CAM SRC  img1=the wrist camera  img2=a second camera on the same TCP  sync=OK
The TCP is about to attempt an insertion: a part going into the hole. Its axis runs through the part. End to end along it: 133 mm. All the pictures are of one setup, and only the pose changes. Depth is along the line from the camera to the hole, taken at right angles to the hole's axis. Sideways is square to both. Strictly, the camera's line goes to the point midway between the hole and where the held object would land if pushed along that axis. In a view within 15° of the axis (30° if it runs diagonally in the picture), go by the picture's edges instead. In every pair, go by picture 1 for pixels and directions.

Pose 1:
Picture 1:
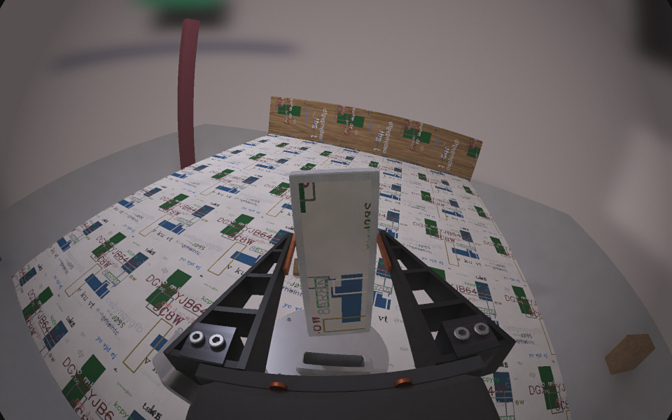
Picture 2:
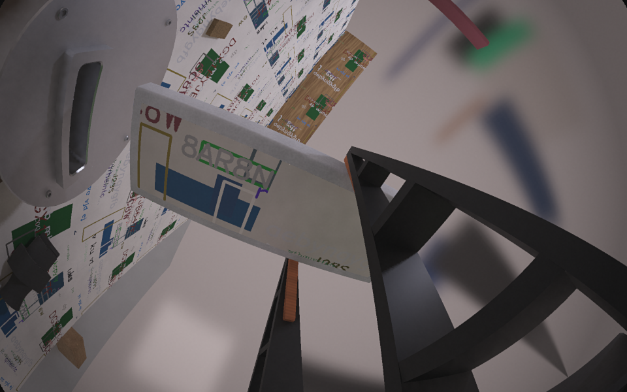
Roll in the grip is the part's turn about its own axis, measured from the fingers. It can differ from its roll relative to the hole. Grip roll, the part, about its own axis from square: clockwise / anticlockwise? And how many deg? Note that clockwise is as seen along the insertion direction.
anticlockwise, 4 degrees
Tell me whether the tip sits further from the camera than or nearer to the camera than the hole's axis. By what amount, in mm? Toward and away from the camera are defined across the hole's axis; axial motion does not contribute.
further, 12.9 mm
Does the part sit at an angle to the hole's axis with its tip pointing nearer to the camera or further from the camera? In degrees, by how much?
further, 4 degrees
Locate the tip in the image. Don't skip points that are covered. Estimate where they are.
[339, 330]
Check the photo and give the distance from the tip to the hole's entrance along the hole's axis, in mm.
26.3 mm

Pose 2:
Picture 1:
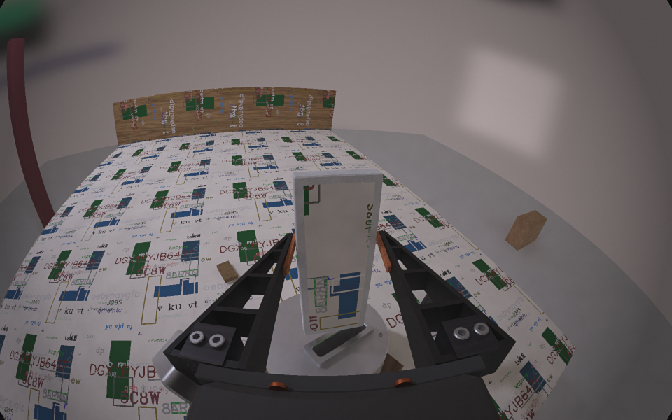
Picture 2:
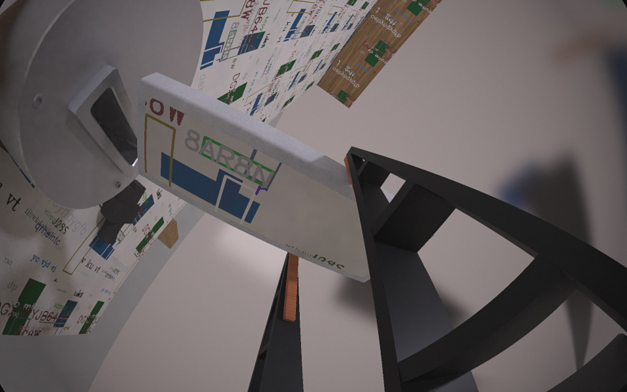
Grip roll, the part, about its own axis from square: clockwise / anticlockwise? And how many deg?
anticlockwise, 12 degrees
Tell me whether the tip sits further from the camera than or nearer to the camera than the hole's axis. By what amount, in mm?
further, 3.5 mm
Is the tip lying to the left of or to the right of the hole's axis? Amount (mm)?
left, 6.4 mm
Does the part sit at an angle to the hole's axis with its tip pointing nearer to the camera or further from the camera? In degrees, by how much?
0 degrees
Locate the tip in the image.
[333, 326]
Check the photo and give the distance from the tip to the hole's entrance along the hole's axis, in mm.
10.7 mm

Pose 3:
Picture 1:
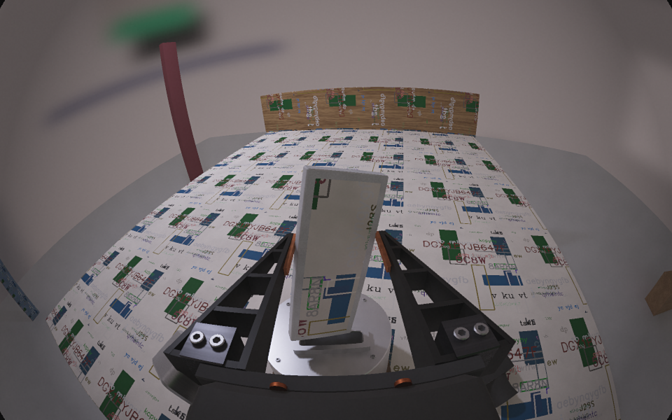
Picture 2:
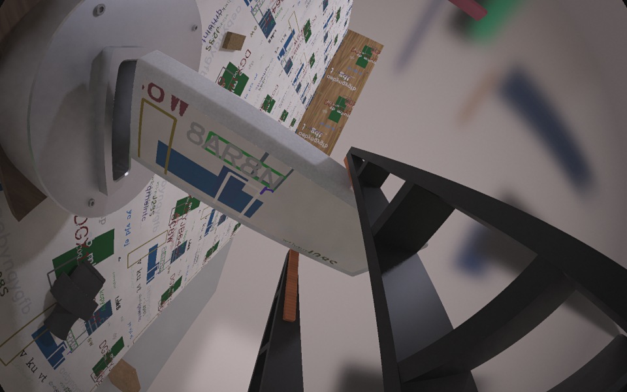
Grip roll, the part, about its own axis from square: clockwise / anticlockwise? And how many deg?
anticlockwise, 19 degrees
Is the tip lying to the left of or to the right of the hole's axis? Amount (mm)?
left, 8.3 mm
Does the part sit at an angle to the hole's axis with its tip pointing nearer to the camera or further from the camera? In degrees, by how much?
nearer, 2 degrees
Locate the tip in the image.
[320, 333]
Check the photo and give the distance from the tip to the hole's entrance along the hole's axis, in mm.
8.7 mm

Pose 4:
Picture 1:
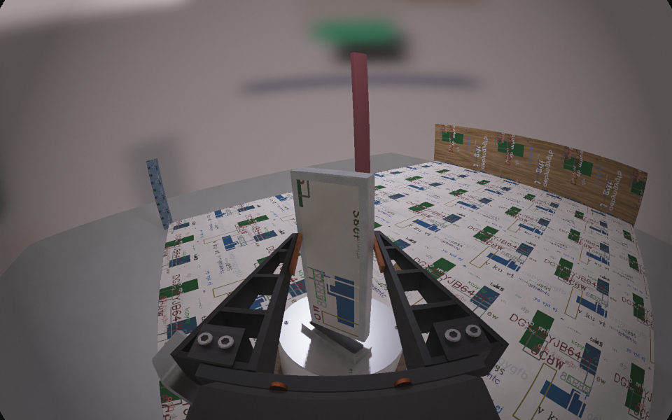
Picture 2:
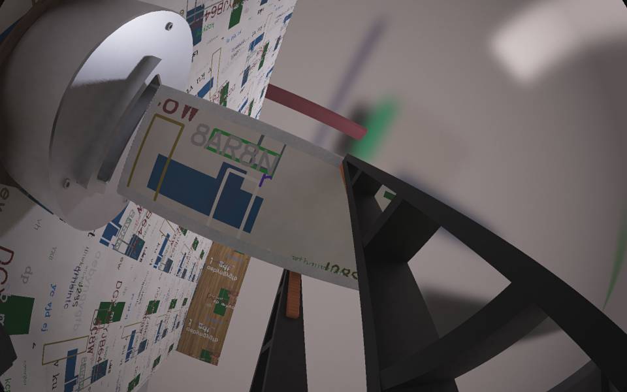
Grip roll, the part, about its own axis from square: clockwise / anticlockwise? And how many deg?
clockwise, 31 degrees
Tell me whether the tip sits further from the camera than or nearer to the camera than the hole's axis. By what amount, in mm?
further, 0.3 mm
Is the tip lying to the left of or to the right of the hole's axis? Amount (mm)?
right, 3.2 mm
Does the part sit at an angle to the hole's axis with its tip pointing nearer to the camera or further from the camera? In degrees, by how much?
further, 8 degrees
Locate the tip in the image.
[339, 328]
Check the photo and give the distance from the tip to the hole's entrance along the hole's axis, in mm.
7.3 mm

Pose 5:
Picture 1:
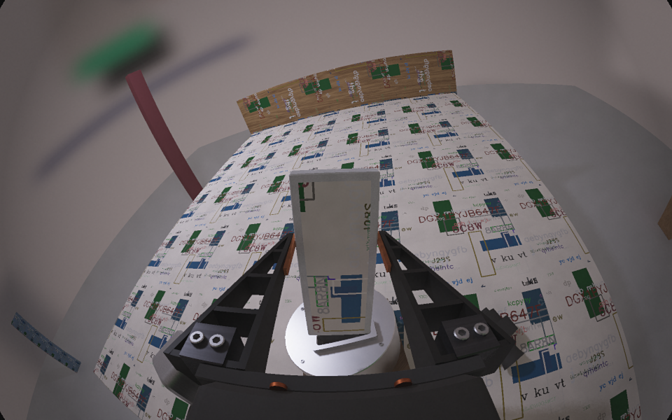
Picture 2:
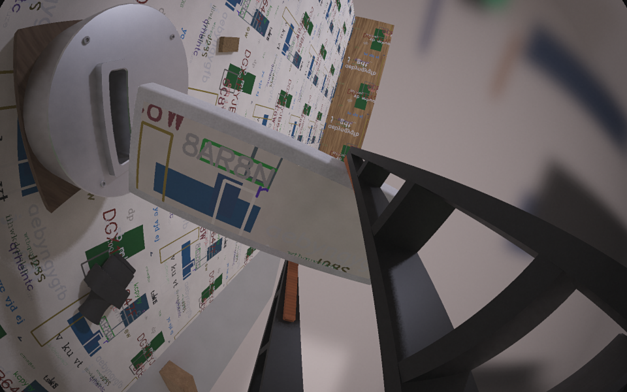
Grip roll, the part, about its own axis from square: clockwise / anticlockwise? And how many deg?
0 degrees
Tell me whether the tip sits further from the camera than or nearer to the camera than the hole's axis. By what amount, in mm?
nearer, 16.0 mm
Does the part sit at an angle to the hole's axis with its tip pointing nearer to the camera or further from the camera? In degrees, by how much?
nearer, 2 degrees
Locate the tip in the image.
[339, 330]
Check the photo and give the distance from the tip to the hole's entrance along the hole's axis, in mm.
31.5 mm
